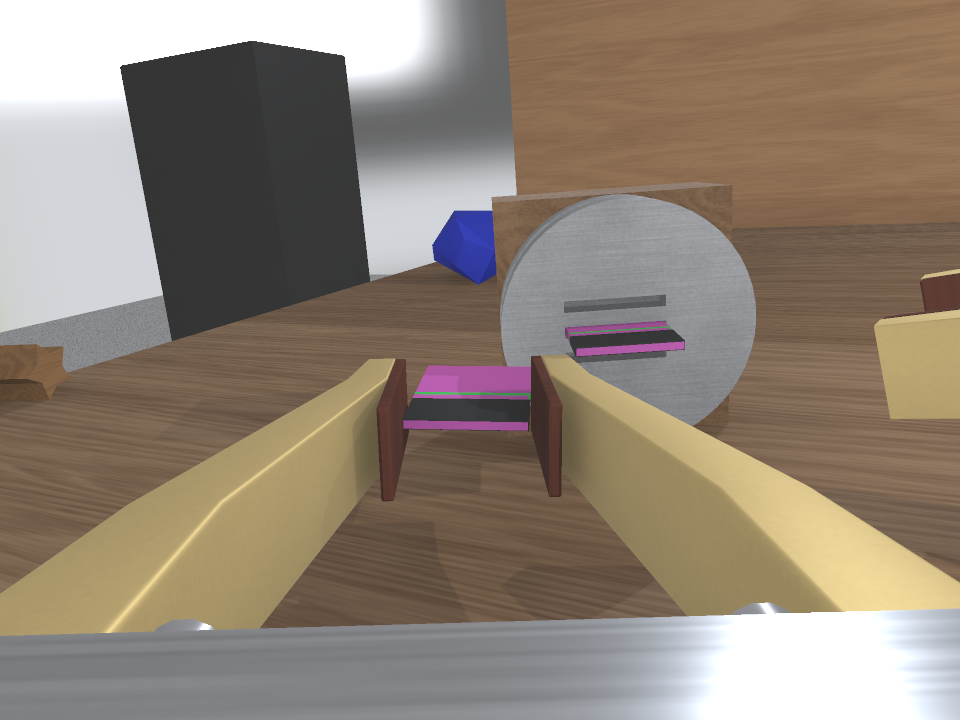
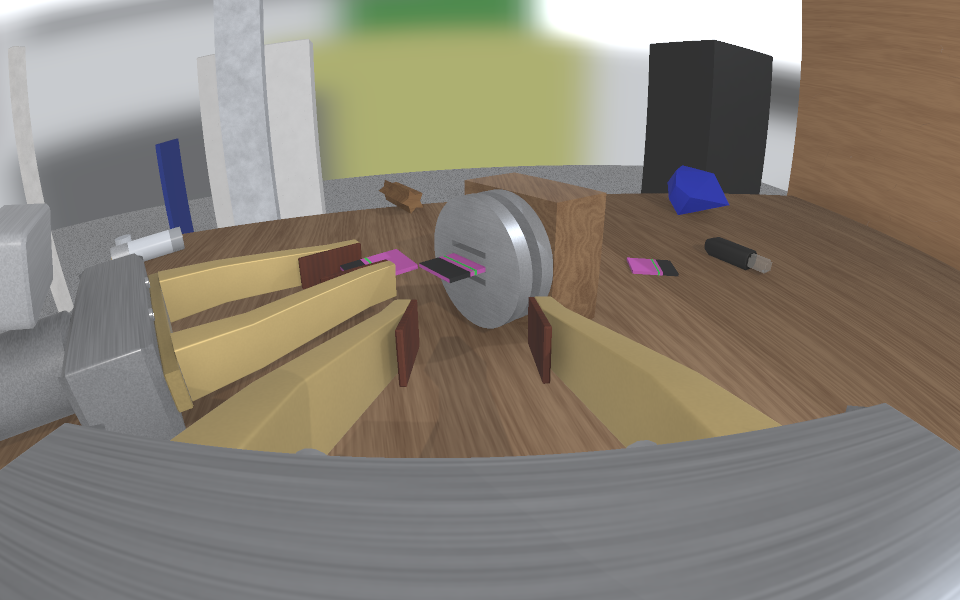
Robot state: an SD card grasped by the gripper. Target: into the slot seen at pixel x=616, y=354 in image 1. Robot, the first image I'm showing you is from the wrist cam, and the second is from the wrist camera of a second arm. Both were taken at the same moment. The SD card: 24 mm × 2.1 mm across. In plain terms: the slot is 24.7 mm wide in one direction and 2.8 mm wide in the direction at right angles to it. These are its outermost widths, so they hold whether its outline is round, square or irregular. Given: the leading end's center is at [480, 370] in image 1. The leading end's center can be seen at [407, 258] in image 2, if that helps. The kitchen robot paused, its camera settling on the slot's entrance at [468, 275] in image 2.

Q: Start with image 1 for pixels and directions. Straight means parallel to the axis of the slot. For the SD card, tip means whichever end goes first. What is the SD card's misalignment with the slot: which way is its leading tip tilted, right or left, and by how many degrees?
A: Right, 5 degrees
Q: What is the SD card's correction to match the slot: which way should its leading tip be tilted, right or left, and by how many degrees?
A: Left, 5 degrees
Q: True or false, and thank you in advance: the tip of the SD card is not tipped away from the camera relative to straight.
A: True
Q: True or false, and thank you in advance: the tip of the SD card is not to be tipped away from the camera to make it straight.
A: False
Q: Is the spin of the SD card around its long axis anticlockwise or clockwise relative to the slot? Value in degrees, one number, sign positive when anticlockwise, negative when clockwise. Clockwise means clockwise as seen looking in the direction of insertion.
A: -3
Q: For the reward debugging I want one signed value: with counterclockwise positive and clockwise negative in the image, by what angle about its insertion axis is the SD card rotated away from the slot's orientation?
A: -3°
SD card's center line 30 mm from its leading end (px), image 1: [466, 421]
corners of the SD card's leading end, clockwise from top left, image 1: [428, 365], [532, 366], [532, 374], [428, 373]
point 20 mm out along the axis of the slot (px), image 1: [631, 377]
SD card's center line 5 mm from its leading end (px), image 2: [398, 260]
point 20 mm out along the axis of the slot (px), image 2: [432, 286]
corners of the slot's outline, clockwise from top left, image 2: [452, 264], [485, 280], [485, 286], [453, 270]
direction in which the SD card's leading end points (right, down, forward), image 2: [0.82, -0.30, 0.48]
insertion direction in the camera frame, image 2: [0.77, -0.28, 0.56]
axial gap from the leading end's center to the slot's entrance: 13.3 mm
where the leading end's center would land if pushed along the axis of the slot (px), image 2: [429, 252]
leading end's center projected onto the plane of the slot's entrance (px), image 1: [480, 355]
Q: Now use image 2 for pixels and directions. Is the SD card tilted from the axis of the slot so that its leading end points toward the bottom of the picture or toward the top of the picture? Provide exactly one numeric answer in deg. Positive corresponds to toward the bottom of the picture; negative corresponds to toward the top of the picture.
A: -1
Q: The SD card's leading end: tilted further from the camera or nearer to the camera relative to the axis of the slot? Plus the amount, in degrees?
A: nearer, 5 degrees
